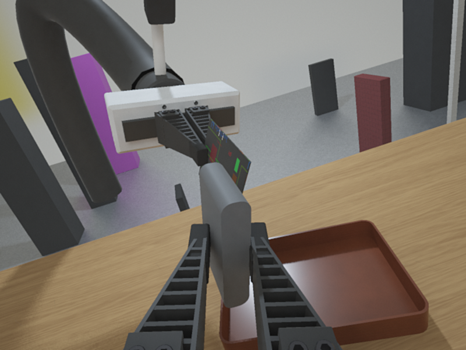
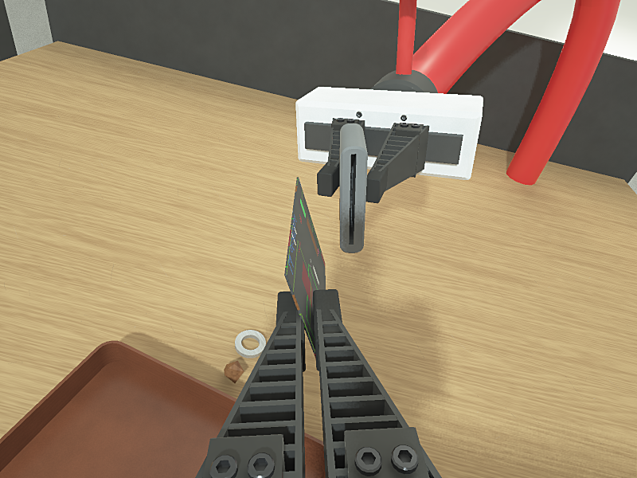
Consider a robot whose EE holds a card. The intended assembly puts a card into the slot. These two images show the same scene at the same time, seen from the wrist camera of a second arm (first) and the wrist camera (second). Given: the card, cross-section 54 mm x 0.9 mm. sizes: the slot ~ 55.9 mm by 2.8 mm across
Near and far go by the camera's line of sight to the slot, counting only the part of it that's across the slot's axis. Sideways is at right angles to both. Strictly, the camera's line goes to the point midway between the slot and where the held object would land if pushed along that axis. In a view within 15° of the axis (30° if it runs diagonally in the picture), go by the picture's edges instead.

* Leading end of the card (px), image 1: [240, 199]
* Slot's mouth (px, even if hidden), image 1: [213, 210]
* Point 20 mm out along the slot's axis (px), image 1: [205, 193]
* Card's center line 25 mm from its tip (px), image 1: [227, 180]
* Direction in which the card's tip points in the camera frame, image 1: [0.36, 0.47, -0.81]
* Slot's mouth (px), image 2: [352, 202]
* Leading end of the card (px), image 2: [311, 222]
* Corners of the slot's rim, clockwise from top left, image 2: [350, 153], [356, 153], [353, 244], [348, 244]
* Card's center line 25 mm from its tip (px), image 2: [310, 246]
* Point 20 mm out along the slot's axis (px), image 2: [353, 219]
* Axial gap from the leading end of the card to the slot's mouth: 13.5 mm
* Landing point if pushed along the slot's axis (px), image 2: [312, 210]
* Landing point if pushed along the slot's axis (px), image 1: [248, 210]
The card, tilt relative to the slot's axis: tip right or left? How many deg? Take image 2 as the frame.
2 deg left
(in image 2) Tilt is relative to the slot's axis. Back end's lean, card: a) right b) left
a
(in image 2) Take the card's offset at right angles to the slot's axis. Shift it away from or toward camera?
Toward
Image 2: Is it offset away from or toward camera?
Away
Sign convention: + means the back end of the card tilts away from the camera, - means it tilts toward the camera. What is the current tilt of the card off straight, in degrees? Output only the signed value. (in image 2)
-2
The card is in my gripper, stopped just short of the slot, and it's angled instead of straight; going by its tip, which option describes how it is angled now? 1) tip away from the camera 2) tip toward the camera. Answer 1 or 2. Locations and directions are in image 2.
1
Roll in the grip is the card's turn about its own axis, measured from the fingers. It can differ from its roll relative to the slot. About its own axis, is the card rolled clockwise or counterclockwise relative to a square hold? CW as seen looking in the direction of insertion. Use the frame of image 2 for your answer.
Counterclockwise
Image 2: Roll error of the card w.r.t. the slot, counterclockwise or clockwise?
Counterclockwise
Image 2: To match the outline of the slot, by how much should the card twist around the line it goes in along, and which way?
Clockwise, 14°.
